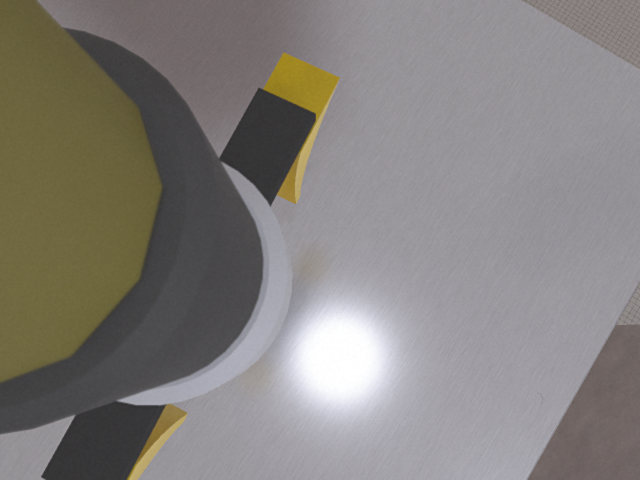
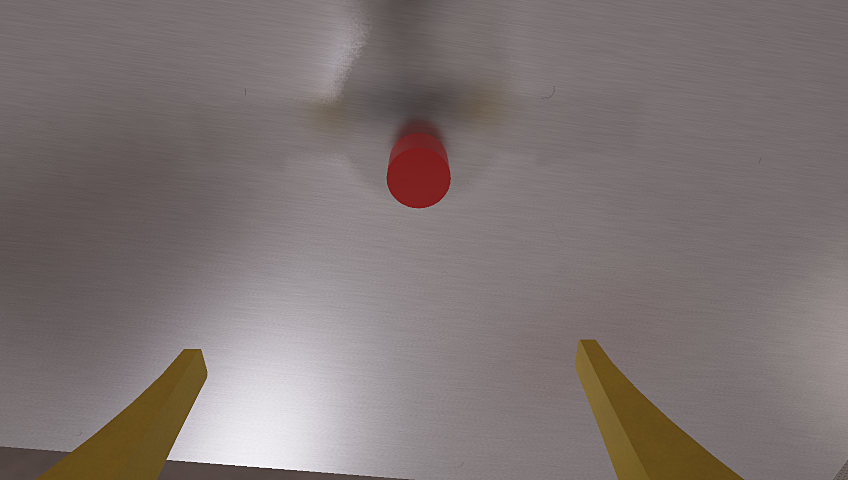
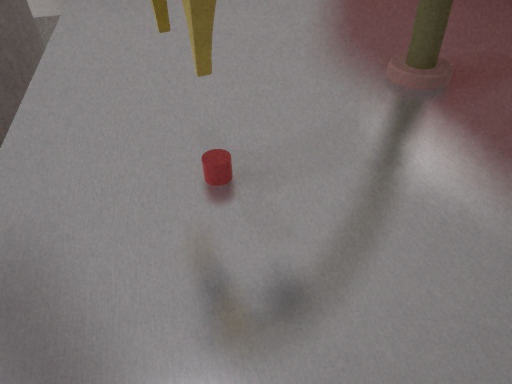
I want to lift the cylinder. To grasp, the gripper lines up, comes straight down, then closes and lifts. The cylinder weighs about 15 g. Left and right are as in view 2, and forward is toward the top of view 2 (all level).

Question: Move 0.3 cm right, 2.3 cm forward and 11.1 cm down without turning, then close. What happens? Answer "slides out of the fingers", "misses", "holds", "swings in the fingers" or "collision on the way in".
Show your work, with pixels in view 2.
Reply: Open fingertips: [290, 161] and [522, 155]
Their height above the table: 1.6 cm
Way in: clear.
The fingers overlap it by 0.8 cm from their tips.
Width at the pads: 2.8 cm
Once gripped, the pads press on it about 5° from head-on.
Weight: about 15 g
Center of mass: [418, 169], 0.7 cm horizontally from the middle of where it's gripped
The pads can hold that.
Answer: holds

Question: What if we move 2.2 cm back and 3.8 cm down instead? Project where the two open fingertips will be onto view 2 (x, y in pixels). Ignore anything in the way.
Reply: [253, 340] and [540, 333]

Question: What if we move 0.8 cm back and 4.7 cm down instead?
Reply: [255, 293] and [538, 286]

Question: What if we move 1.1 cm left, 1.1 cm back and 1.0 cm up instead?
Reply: [157, 416] and [541, 407]

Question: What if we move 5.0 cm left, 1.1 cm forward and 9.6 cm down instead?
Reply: [166, 199] and [407, 193]

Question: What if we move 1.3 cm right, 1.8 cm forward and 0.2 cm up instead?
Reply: [238, 312] and [635, 302]

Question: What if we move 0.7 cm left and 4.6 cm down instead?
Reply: [230, 277] and [521, 271]

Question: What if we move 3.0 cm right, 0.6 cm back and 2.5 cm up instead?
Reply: [291, 445] and [718, 434]

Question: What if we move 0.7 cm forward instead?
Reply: [199, 340] and [580, 331]
